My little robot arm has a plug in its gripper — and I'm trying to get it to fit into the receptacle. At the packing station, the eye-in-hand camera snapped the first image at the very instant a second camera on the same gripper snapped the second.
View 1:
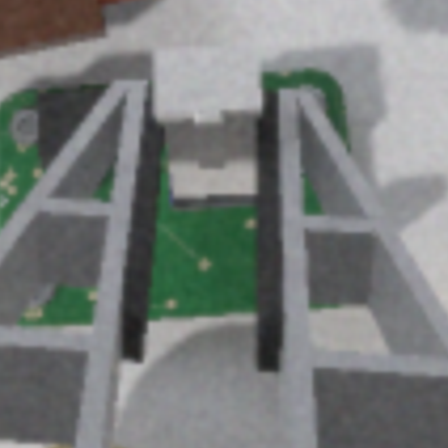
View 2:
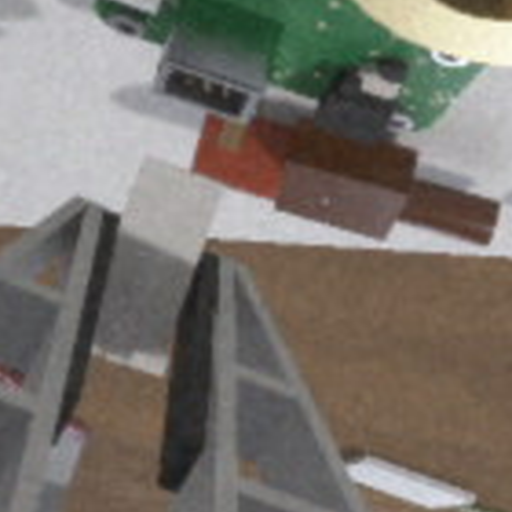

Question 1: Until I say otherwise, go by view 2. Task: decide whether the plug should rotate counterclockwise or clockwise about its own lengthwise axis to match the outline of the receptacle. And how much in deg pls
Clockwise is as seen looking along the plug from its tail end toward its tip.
Counterclockwise, 2°
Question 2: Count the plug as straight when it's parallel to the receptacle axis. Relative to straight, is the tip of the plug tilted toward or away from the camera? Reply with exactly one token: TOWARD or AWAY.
TOWARD
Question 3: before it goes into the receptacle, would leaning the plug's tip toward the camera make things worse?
yes
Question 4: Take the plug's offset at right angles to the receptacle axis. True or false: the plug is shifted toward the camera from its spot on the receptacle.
True
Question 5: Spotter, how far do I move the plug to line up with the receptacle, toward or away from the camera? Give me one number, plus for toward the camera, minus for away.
-1 mm
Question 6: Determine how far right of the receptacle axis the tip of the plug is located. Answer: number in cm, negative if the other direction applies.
0.1
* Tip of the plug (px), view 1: [213, 167]
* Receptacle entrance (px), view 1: [219, 164]
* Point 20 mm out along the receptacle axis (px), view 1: [216, 156]
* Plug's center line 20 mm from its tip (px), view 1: [208, 96]
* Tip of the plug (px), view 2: [184, 169]
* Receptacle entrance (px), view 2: [205, 93]
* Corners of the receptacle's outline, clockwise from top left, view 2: [170, 66], [250, 94], [238, 118], [161, 91]
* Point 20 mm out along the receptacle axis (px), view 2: [159, 230]
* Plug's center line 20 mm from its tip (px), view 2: [128, 320]
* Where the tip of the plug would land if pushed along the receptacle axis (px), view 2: [210, 91]
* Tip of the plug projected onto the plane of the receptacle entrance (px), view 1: [215, 171]
